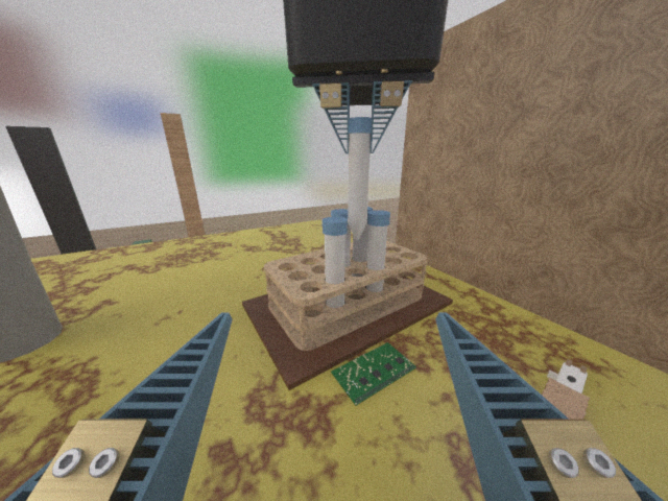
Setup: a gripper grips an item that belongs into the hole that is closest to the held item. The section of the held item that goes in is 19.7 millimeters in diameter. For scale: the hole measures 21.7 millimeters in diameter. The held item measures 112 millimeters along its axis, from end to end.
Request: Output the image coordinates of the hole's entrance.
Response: (356, 272)
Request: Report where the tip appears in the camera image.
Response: (356, 238)
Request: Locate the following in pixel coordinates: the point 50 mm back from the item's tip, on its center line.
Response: (358, 190)
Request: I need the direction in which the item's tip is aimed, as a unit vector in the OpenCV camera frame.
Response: [0.01, 0.93, 0.36]
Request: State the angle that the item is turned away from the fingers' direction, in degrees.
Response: 5 degrees
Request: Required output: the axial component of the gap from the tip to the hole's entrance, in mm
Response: 36.3 mm
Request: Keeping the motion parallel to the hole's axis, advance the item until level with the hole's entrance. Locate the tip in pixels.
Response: (356, 269)
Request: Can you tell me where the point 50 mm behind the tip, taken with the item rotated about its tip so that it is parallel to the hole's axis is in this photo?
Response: (358, 190)
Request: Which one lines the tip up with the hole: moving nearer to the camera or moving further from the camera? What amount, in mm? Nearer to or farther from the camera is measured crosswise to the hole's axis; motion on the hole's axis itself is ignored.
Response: Unclear from this view: somewhere between 10.0 mm nearer and 1.0 mm further. I'd look again from closer, or from another side.
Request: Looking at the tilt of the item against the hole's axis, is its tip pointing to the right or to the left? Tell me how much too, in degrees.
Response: 0 degrees
